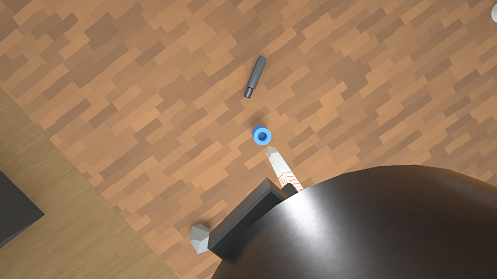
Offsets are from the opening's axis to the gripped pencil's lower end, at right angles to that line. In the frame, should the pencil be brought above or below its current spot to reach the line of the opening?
Below
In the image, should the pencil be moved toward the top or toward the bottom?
Bottom
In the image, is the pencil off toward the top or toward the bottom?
Top
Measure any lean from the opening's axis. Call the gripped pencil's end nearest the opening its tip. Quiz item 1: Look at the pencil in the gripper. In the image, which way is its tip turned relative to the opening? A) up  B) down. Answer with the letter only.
A
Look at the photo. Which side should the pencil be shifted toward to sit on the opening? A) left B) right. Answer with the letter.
B
